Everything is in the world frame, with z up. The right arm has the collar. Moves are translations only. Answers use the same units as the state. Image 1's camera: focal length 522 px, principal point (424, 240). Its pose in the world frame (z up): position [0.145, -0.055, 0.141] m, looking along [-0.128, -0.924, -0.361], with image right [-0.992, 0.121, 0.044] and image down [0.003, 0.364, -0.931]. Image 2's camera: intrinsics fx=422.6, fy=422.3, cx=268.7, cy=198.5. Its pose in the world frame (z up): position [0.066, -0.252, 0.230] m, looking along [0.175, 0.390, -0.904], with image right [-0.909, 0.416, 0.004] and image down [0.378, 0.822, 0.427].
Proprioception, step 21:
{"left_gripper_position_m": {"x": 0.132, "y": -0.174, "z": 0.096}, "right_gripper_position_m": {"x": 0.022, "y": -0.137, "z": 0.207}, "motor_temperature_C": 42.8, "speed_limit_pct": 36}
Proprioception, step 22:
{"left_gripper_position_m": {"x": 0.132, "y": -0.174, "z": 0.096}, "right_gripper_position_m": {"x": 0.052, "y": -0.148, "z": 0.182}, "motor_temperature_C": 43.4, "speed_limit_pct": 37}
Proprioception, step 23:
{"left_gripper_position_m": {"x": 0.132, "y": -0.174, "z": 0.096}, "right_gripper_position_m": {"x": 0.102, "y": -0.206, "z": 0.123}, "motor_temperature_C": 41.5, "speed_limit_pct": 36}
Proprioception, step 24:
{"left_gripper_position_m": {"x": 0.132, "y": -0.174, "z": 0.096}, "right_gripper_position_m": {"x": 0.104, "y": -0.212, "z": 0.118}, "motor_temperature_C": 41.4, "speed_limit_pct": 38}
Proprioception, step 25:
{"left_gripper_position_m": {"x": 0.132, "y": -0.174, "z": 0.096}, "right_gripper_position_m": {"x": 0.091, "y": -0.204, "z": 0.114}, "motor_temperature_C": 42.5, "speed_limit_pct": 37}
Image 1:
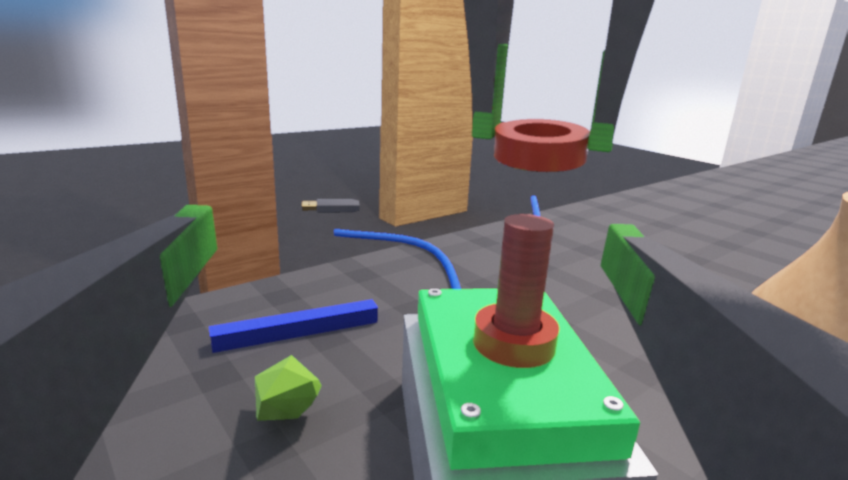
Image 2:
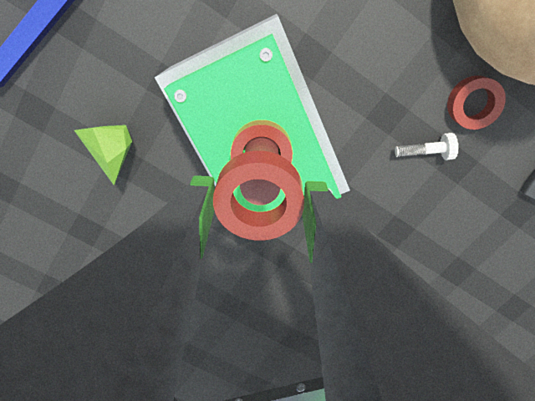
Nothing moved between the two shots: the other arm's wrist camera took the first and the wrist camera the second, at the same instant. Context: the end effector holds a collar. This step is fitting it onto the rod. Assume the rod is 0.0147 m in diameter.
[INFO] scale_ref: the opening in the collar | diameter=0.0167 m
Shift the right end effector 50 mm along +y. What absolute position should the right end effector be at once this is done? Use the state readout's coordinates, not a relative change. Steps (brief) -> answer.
Now at {"x": 0.091, "y": -0.204, "z": 0.114}
Move by {"x": 0.000, "y": 0.050, "z": 0.000}
x: 0.091 + 0.000 = 0.091
y: -0.204 + 0.050 = -0.154
z: 0.114 + 0.000 = 0.114
Final answer: {"x": 0.091, "y": -0.154, "z": 0.114}
